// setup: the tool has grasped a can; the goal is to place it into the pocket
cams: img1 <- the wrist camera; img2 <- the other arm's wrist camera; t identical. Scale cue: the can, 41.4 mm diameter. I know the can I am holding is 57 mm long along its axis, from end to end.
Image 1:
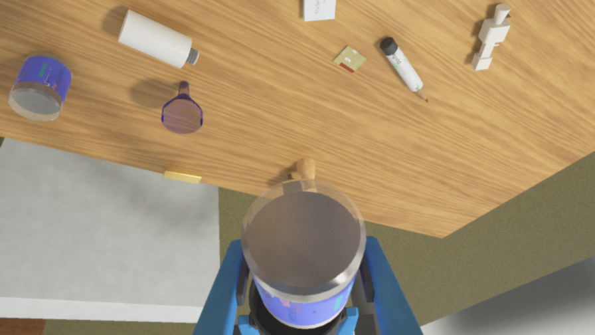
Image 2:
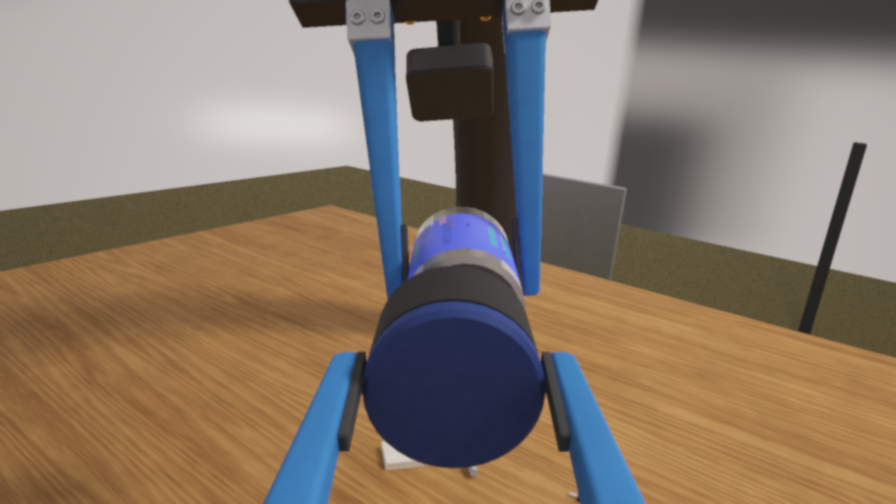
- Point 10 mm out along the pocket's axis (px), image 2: (453, 322)
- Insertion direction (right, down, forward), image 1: [0.02, 0.60, 0.80]
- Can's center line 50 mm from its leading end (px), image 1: (303, 237)
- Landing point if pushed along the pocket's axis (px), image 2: (466, 337)
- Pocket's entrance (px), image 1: (296, 293)
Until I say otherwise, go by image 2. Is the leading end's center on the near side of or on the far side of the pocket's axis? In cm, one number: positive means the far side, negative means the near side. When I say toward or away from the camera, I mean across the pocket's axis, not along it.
+0.02
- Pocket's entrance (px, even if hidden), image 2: (453, 336)
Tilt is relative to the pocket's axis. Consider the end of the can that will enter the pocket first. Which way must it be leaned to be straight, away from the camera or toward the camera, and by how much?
Toward the camera, 3°
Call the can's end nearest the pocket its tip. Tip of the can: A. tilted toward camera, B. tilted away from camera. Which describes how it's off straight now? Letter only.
B
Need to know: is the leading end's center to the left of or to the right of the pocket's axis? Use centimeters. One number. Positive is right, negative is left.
+0.39
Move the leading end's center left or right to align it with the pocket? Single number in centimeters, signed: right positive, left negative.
-0.39
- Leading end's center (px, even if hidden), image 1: (304, 280)
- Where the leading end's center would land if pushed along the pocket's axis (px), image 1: (304, 292)
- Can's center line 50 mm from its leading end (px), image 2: (461, 257)
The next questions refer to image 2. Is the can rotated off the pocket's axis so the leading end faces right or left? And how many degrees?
Right, 1 degree
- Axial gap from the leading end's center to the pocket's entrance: 1.65 cm
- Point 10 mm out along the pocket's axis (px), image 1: (296, 286)
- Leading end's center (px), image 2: (465, 314)
